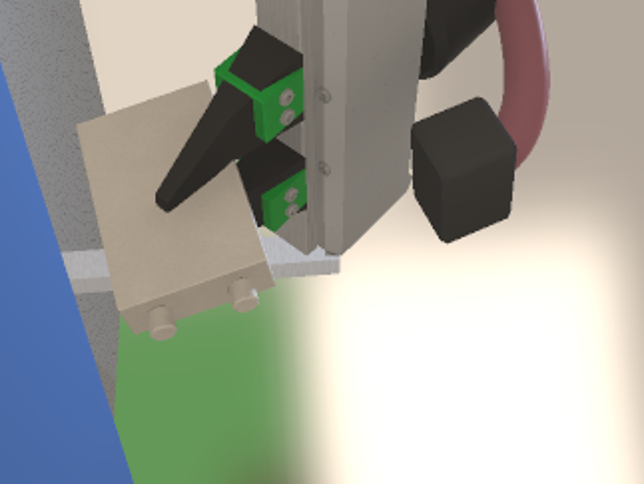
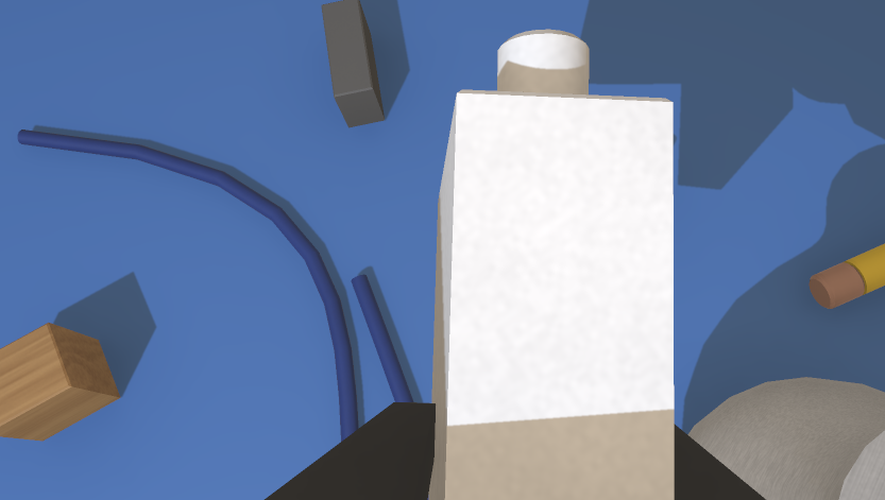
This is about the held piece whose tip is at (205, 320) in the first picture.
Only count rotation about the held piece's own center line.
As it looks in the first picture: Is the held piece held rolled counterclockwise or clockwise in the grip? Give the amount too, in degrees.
9° counterclockwise
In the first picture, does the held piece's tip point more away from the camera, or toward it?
Toward
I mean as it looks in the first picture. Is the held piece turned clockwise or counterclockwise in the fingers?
Counterclockwise
